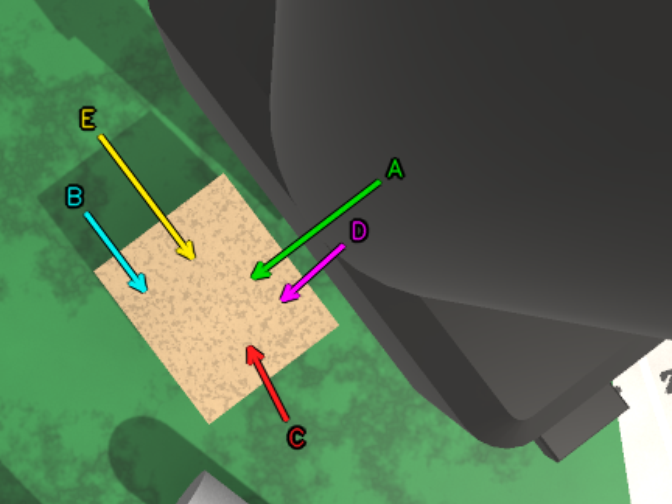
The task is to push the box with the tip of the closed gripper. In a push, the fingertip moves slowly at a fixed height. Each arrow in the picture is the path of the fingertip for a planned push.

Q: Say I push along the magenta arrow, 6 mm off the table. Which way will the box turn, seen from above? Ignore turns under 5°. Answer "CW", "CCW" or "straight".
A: CW
